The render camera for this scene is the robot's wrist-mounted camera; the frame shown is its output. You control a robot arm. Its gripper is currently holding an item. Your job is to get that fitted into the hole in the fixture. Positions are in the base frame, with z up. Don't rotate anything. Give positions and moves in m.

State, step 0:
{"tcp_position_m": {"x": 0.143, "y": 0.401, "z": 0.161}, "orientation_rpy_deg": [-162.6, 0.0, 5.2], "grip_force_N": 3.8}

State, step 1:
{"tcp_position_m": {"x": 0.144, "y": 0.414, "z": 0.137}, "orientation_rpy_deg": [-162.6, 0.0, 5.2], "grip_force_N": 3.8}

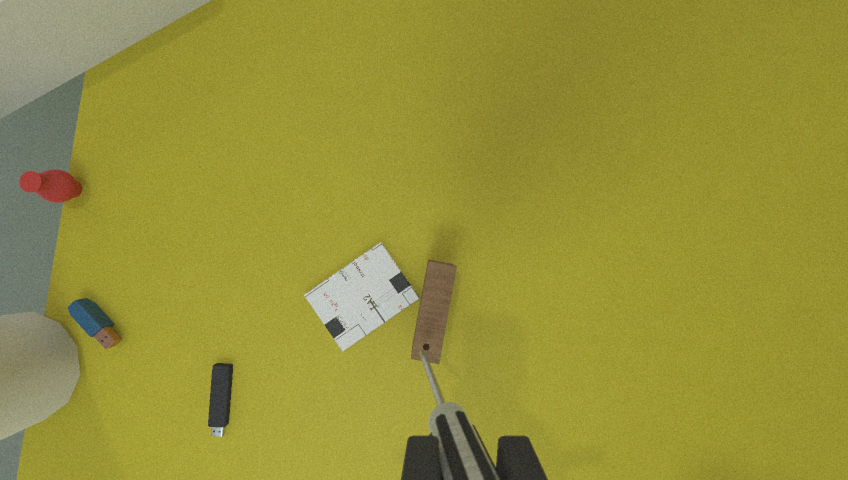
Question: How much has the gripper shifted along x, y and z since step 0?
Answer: {"x": 0.001, "y": 0.013, "z": -0.024}

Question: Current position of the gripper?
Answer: {"x": 0.144, "y": 0.414, "z": 0.137}
